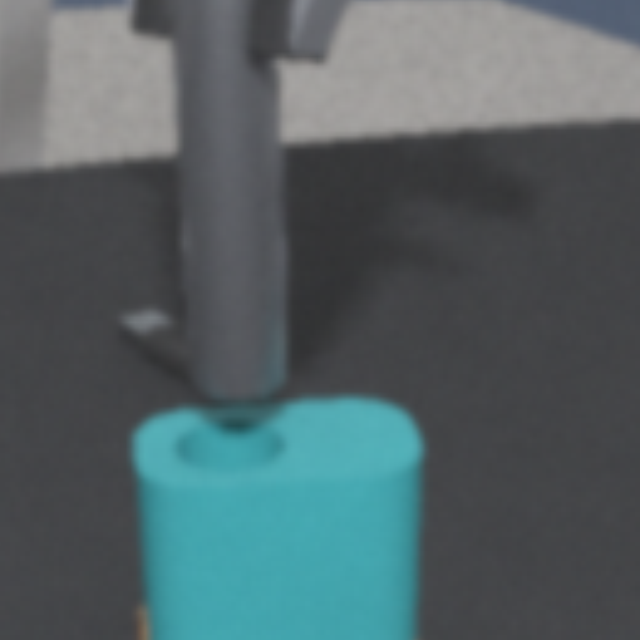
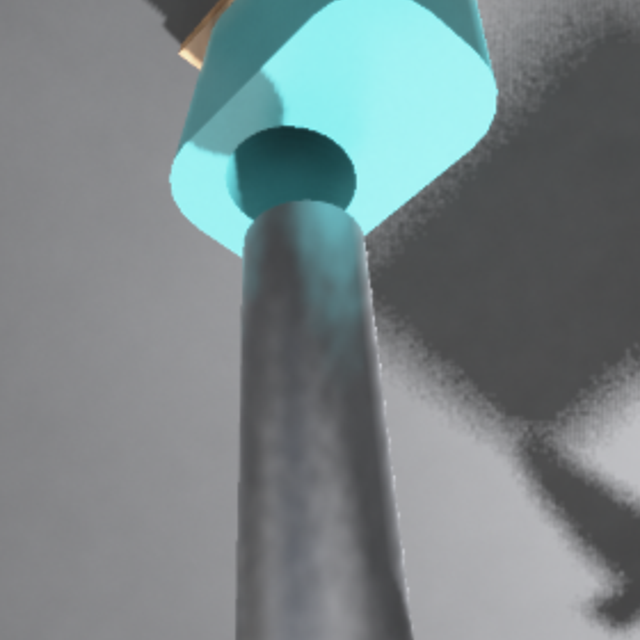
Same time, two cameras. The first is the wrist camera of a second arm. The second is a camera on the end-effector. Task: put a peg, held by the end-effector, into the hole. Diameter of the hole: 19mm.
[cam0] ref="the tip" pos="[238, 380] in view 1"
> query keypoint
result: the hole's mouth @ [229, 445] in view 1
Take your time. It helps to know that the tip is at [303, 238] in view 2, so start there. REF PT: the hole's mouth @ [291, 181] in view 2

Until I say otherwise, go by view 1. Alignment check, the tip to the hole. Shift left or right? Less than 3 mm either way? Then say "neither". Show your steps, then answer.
Tip at [238, 380], hole at [229, 445]
Gap along the axis ≈ 13.0 mm
Pushed straight in, it lands at [241, 449]
Its miss has a component of 11.2 px right
Scale that way ≈ 5.87 px/mm
Offset = 11.2 / 5.87 = 1.9 mm
=> neither
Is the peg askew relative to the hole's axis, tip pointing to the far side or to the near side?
Far side
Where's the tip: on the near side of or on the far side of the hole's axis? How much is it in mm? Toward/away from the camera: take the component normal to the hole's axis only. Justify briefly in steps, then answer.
View 1: tip at [238, 380], hole at [229, 445]
View 2: tip at [303, 238], hole at [291, 181]
Let g be the gap along the axis, d the offset away from view 1's camera, and s the offset to the right in view 1
s ≈ 1.9 mm
In view 1 it looks 10.8 mm out along the axis: 0.89 g + 0.45 d = 10.8
In view 2 it looks 7.4 mm out along the axis: 0.6 g - 0.52 d - 0.61 s = 7.4
Solving: g = 12.9 mm, d = -1.6 mm
=> Near side, 1.6 mm
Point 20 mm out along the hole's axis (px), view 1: [225, 337]
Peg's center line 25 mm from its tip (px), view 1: [233, 245]
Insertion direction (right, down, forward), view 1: [0.10, 0.86, 0.49]
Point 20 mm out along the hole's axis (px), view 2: [280, 274]
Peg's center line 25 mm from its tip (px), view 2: [311, 395]
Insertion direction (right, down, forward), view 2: [0.04, -0.57, 0.82]
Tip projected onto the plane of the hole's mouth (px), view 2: [308, 180]
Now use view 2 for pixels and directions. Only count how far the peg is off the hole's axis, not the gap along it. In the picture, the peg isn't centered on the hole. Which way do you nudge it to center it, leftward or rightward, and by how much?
Leftward, 2.5 mm
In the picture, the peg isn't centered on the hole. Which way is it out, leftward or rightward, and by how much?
Rightward, 2.5 mm
